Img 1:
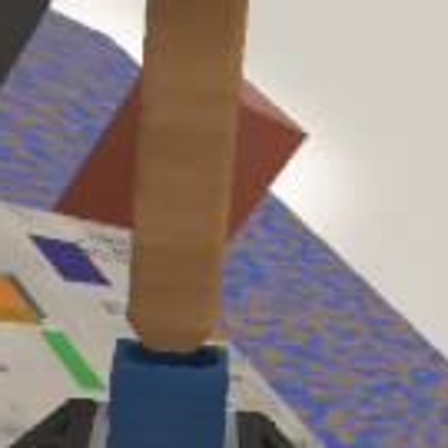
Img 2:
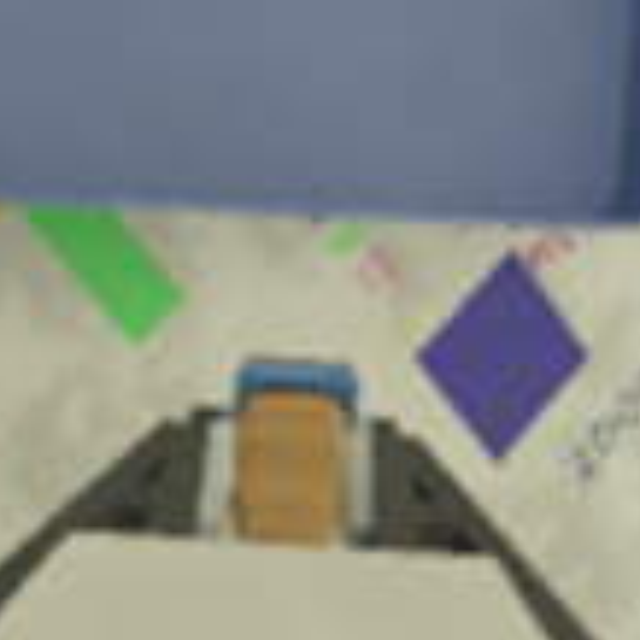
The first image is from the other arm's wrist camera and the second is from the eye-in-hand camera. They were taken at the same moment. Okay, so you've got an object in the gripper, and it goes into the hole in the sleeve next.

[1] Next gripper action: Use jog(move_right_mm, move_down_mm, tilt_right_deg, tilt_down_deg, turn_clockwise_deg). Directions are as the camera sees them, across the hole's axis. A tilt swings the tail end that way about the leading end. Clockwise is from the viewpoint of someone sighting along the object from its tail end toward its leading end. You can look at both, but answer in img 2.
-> jog(0.3, 0.0, 0, 0, 0)

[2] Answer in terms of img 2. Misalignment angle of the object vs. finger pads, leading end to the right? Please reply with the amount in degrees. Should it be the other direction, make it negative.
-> 0

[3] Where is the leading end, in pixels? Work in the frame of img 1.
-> [170, 346]

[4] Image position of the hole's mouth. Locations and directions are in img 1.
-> [171, 355]

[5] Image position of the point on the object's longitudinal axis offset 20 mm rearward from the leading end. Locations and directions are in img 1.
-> [179, 224]

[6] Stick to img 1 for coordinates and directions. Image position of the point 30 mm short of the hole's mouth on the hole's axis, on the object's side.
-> [186, 168]

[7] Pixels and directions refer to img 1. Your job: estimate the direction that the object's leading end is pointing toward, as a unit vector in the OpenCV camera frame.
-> [-0.08, 0.93, 0.36]

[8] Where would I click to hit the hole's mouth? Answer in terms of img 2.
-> [295, 415]

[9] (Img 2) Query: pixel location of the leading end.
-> [292, 416]

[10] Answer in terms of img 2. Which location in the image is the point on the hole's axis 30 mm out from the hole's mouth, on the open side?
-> [294, 435]

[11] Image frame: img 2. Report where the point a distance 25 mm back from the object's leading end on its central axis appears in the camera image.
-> [291, 432]

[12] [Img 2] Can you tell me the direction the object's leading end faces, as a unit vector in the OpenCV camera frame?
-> [-0.06, -0.03, 1.00]

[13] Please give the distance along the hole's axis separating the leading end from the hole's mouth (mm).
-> 1.5

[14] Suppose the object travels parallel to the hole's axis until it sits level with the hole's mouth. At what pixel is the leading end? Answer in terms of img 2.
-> [292, 415]

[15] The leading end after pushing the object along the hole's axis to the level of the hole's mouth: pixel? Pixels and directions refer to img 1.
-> [169, 354]

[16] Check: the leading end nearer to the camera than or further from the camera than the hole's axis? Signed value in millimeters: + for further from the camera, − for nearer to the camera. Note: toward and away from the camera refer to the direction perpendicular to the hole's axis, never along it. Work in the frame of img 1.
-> 0.0
